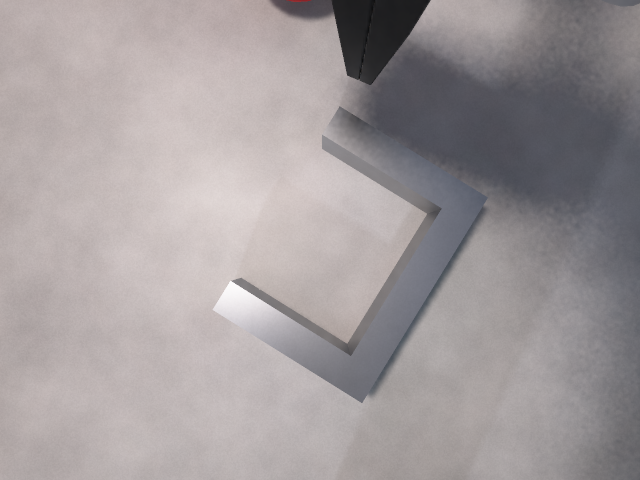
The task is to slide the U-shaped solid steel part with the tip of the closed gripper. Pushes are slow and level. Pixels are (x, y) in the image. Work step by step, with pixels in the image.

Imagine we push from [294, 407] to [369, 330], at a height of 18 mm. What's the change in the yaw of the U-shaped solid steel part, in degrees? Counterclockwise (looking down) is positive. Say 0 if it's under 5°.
Center of mass: [367, 265]
Looking along the push, its line passes 22 mm right of the center of mass.
Pushing on the right turns it counterclockwise.
Answer: 11
